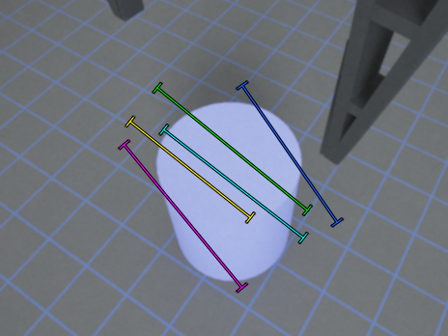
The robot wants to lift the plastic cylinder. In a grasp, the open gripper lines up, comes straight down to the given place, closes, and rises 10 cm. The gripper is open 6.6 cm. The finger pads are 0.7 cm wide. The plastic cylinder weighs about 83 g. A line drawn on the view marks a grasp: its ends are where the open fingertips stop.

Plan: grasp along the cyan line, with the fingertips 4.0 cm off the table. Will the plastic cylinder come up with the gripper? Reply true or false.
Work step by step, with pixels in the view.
Open fingertips: (163, 129) and (303, 237)
Way in: clear.
The fingers overlap it by 1.3 cm from their tips.
Width at the pads: 4.6 cm
Once gripped, the pads press on it head-on.
Weight: about 83 g
Center of mass: (231, 195), 0.1 cm horizontally from the middle of where it's gripped
The pads can hold that.
Answer: true
